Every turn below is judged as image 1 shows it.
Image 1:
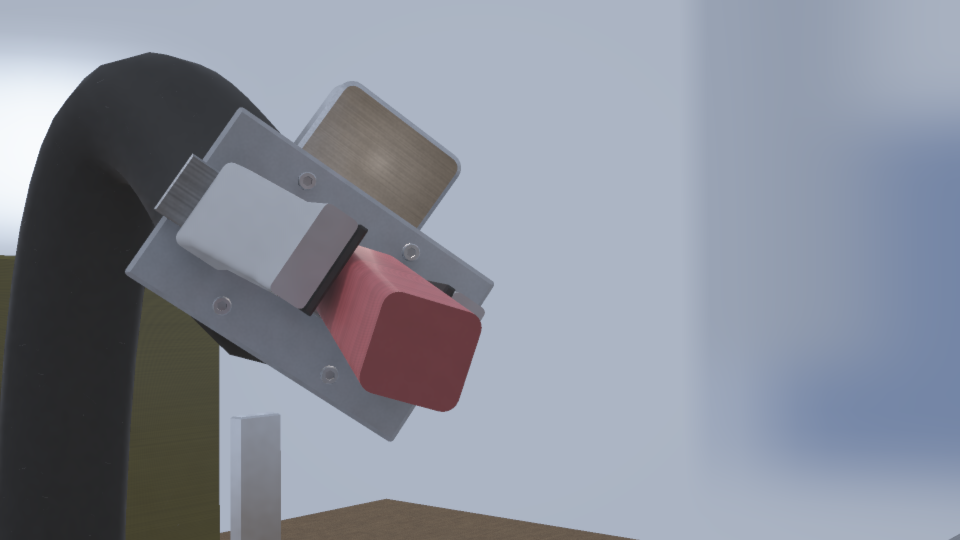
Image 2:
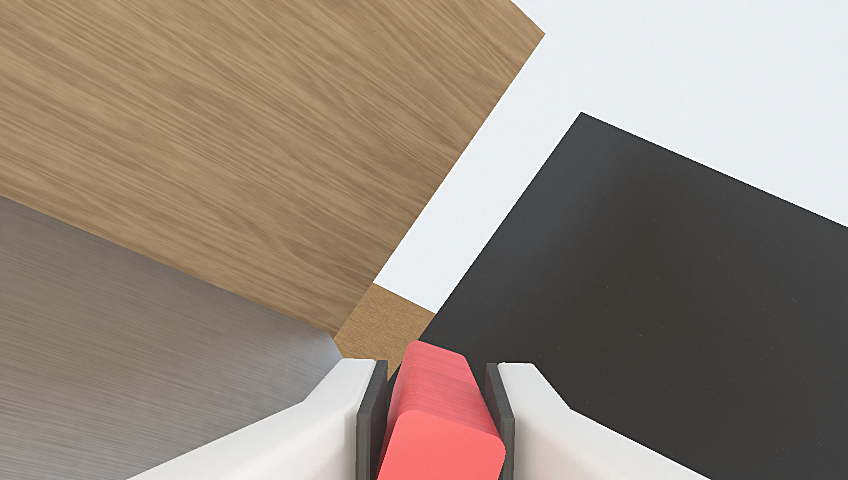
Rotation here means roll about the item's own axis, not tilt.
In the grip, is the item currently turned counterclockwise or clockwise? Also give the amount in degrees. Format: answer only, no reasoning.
17° counterclockwise
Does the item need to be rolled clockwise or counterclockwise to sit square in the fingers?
clockwise
